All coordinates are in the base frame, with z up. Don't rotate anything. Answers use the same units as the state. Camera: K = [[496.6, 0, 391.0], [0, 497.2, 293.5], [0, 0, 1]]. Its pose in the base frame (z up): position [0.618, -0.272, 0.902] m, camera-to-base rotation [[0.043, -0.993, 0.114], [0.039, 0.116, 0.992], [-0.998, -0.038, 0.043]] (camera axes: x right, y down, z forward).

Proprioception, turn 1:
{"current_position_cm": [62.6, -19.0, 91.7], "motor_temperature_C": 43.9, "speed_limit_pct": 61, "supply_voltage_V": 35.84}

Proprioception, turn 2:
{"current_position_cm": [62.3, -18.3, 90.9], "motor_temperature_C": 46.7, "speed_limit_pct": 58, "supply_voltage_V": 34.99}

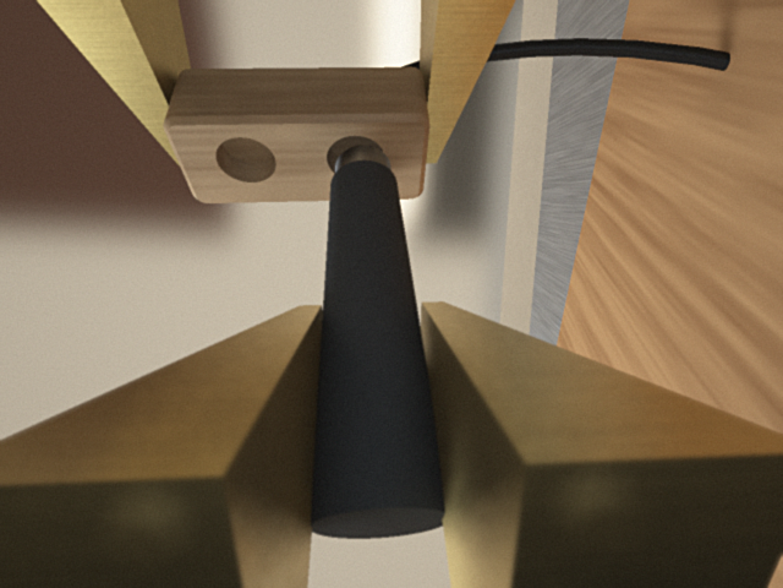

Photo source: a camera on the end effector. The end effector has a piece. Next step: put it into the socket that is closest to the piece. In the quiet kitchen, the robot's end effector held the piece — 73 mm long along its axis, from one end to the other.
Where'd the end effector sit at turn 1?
[62.6, -19.0, 91.7]
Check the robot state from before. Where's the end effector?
[62.3, -18.3, 90.9]
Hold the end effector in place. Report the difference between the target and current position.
[0.0, 0.0, 0.0]
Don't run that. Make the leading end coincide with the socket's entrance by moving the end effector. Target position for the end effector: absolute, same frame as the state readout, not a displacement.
[62.4, -18.4, 91.1]
